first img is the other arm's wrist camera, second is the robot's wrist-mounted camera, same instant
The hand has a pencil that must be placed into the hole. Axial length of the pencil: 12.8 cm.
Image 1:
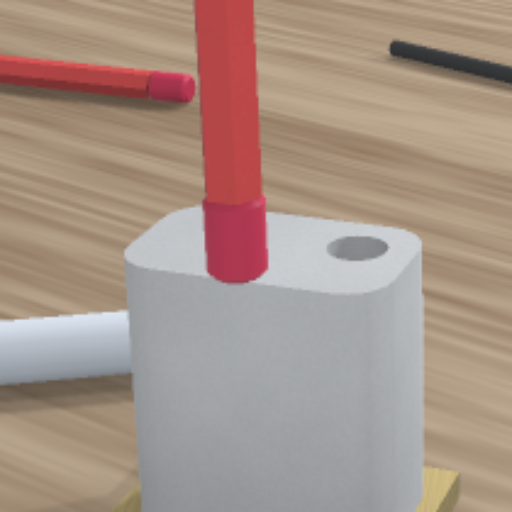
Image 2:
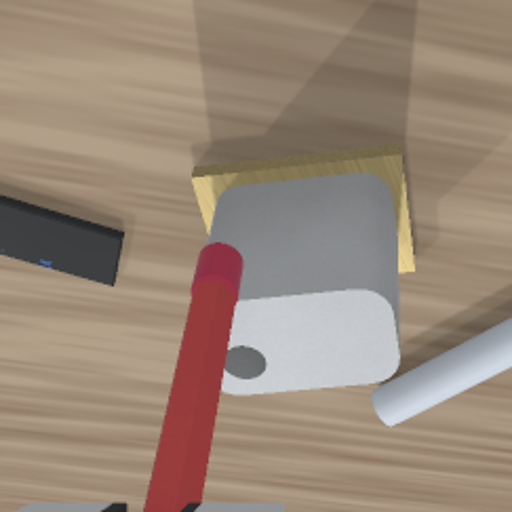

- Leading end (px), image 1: (237, 273)
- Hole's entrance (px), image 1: (357, 248)
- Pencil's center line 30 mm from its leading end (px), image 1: (227, 81)
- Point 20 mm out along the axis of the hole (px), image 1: (355, 136)
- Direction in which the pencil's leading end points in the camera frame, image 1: [-0.01, 0.94, 0.35]
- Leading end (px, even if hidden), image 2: (221, 259)
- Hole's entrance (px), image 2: (244, 362)
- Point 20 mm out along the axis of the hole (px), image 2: (235, 422)
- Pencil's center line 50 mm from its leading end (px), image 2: (186, 436)
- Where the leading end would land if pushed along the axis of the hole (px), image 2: (227, 230)
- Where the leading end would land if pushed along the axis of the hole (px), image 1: (240, 336)
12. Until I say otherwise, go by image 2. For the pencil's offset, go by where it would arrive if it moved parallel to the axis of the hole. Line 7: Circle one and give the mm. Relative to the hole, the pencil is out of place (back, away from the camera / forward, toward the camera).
Forward, toward the camera, 36 mm
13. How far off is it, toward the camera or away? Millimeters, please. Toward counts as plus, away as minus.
+36 mm
